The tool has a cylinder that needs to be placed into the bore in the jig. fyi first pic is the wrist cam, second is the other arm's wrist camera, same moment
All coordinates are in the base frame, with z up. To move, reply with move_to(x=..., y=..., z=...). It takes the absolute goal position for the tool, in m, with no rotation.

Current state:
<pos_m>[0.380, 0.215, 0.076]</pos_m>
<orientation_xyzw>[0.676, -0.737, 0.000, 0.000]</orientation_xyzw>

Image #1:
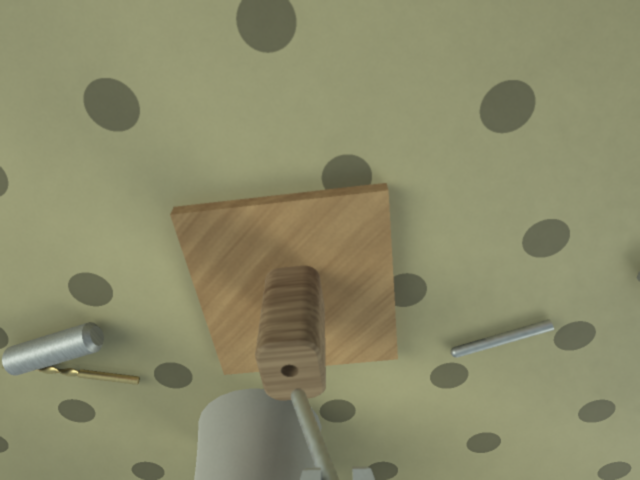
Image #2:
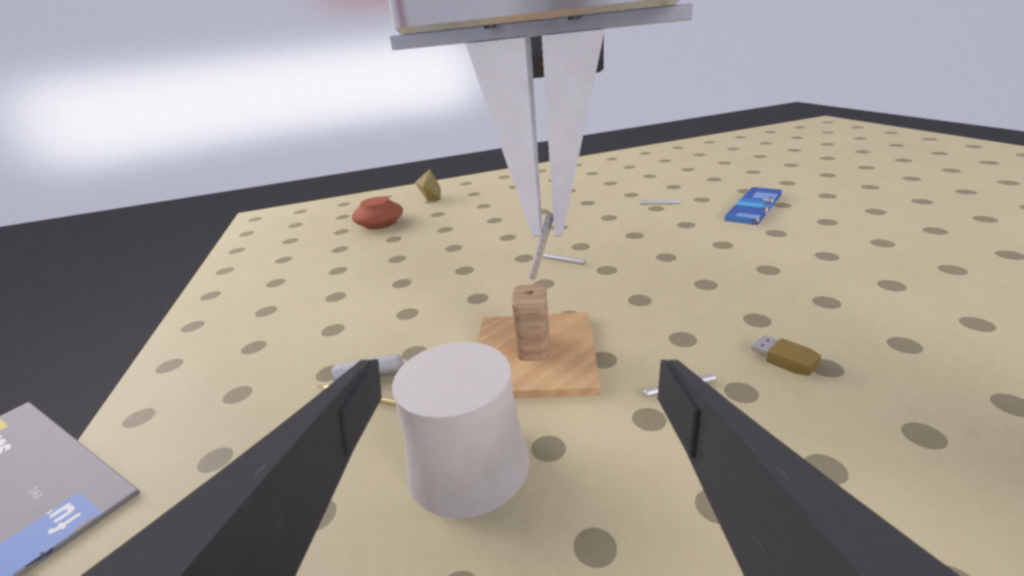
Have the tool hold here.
move_to(x=0.380, y=0.215, z=0.076)

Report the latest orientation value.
[0.676, -0.737, 0.000, 0.000]

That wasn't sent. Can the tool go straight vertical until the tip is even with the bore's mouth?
move_to(x=0.380, y=0.215, z=0.068)
